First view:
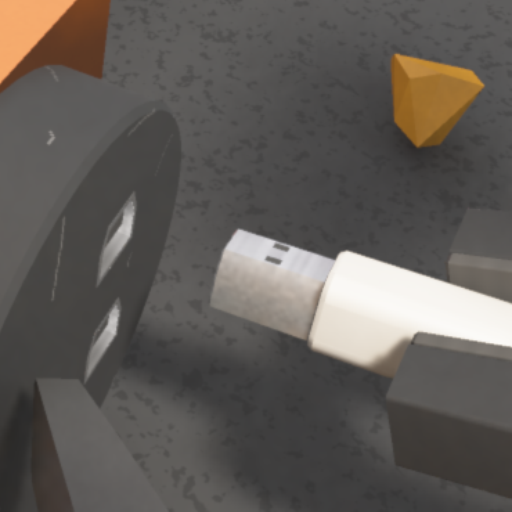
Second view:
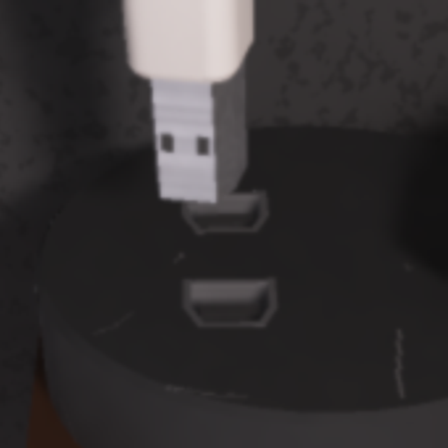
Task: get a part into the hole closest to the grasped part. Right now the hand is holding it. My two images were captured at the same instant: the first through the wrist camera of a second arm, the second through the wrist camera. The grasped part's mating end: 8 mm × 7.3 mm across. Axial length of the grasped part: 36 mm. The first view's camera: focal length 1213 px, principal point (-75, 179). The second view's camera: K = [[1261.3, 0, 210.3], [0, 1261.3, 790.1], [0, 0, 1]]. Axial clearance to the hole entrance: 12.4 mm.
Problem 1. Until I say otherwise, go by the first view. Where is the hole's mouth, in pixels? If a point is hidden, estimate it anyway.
(117, 236)

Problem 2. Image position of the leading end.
(223, 264)

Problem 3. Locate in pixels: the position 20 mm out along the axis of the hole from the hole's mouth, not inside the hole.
(276, 302)

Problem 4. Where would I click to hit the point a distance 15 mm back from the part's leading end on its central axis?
(350, 307)

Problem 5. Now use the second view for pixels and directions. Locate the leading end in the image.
(198, 182)

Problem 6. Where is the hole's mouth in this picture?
(230, 302)

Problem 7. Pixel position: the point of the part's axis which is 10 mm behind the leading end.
(192, 78)

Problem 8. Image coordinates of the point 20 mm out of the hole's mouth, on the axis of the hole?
(232, 106)

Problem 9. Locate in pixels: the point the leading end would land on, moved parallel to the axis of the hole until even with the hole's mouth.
(199, 298)

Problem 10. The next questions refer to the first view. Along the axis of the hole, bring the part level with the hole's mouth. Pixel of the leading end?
(128, 225)

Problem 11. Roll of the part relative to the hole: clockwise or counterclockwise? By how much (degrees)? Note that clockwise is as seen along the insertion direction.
16.3° clockwise

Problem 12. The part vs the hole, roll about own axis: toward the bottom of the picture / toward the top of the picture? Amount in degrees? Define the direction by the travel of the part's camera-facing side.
16.3° up

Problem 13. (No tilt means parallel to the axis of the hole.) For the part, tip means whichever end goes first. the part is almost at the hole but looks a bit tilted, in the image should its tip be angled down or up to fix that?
its tip should be angled up.

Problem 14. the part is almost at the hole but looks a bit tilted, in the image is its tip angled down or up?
its tip is angled down.

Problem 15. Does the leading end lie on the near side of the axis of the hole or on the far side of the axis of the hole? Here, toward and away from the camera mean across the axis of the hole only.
Far side

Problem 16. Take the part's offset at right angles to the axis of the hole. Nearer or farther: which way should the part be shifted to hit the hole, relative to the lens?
Nearer

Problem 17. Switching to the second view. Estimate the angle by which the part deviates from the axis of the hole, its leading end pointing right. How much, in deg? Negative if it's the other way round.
2.7
